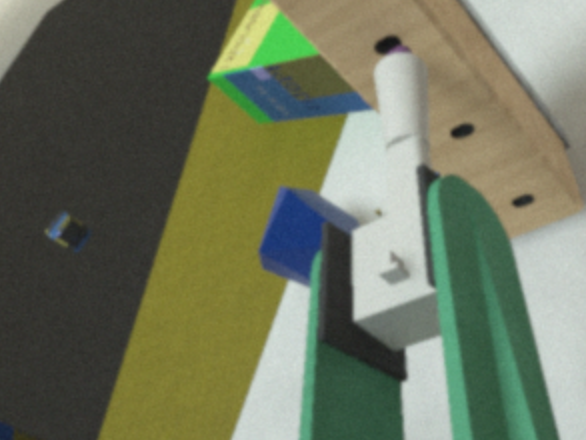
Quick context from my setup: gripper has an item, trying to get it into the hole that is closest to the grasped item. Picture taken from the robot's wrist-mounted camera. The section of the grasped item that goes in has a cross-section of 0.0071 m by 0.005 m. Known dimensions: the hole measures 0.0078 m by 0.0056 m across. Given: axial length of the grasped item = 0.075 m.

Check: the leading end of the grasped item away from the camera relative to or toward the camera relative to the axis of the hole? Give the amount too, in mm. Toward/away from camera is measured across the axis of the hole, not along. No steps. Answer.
1 mm away
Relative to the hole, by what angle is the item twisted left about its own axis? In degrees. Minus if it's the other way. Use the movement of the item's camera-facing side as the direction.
0
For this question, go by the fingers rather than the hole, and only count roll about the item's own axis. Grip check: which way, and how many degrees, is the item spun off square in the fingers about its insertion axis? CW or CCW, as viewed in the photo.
CW 8°
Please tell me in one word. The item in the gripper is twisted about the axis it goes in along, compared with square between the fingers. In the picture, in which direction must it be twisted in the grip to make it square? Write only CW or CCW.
CCW
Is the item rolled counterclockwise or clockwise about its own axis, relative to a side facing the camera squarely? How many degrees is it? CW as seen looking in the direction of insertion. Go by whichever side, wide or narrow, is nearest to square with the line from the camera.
29° counterclockwise
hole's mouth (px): [387, 45]
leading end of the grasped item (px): [399, 54]
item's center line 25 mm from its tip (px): [405, 120]
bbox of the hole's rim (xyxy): [374, 34, 401, 55]
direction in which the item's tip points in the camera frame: [0.03, -0.64, 0.77]
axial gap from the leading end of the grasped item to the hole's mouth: 3 mm
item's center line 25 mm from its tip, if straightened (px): [405, 120]
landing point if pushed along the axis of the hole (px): [398, 48]
